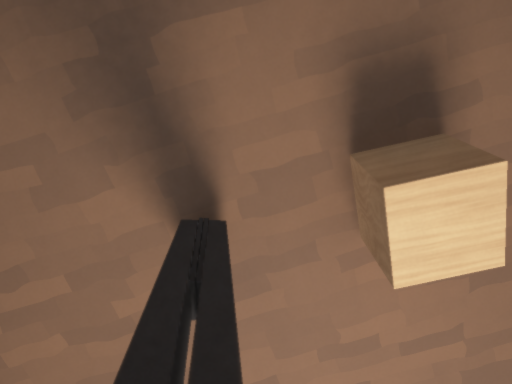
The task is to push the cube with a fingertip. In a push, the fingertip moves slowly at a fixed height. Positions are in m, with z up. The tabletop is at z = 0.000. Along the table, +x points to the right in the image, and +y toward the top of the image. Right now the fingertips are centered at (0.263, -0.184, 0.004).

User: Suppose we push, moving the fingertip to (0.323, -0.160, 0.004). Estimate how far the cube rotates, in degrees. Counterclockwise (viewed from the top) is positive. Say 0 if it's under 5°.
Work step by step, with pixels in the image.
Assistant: The push goes from (204, 235) to (369, 170).
In the image, it goes mostly right.
The center of mass is at (420, 205). Projected to the push's height, it's at (404, 191).
The push's line passes above the center of mass.
Pushing right, above the center of mass, turns it clockwise.
Answer: -14

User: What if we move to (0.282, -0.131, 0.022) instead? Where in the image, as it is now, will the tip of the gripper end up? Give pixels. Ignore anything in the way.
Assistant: (258, 94)

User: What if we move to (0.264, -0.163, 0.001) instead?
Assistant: (205, 179)

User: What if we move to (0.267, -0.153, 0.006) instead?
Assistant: (211, 155)
